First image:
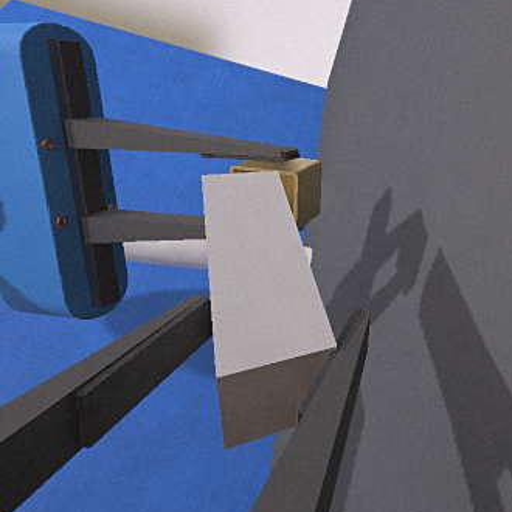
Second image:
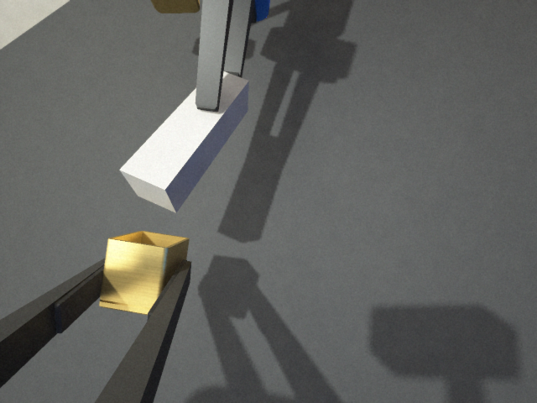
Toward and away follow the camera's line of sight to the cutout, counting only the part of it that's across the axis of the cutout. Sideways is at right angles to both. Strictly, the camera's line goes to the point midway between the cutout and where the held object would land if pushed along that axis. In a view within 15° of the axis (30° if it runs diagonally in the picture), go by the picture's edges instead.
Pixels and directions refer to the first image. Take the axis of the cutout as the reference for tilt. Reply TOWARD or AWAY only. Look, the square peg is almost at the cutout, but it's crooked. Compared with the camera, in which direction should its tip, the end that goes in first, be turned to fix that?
TOWARD
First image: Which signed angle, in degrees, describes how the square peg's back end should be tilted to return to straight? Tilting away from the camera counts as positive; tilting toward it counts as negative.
+19°
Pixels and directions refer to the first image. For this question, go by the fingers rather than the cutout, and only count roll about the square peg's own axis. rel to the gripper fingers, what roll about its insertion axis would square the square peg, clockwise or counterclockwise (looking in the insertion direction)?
counterclockwise
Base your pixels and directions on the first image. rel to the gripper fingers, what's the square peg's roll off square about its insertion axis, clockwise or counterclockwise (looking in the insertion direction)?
clockwise
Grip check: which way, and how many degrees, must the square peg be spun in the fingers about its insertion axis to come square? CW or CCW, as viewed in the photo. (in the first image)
CCW 5°
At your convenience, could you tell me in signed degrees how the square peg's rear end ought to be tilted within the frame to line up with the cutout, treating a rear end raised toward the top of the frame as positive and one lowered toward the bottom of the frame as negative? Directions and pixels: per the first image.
+29°
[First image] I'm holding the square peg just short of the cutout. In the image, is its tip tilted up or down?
Up
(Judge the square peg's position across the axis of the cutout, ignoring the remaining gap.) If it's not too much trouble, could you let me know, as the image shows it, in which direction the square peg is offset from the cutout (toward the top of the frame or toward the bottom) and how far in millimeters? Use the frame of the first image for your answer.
Toward the top of the frame, 3 mm
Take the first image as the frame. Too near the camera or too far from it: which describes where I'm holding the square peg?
Too near the camera.
